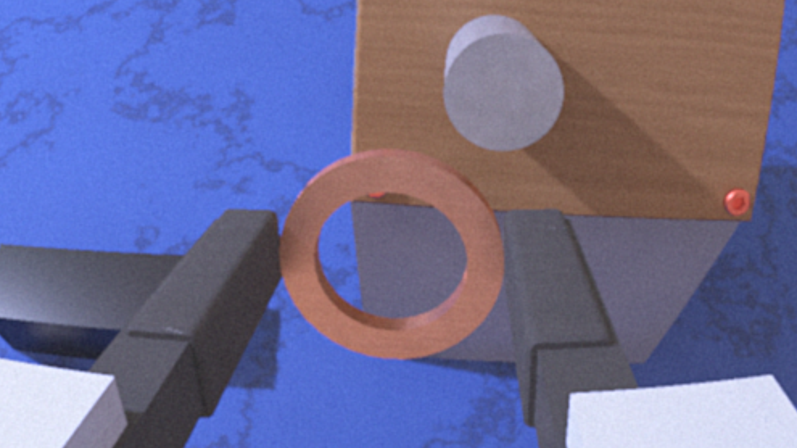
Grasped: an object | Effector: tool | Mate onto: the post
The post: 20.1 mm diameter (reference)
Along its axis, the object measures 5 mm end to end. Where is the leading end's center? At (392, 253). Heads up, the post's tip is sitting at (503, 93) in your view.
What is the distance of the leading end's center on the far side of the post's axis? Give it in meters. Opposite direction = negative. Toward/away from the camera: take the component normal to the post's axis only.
0.0301

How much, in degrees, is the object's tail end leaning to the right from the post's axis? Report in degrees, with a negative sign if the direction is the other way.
0
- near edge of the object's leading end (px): (394, 148)
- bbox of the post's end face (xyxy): [443, 33, 563, 150]
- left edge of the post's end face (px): (443, 90)
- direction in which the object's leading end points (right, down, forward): [0.01, -0.21, 0.98]
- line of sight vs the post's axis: 12°
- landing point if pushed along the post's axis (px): (392, 253)
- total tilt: 0°
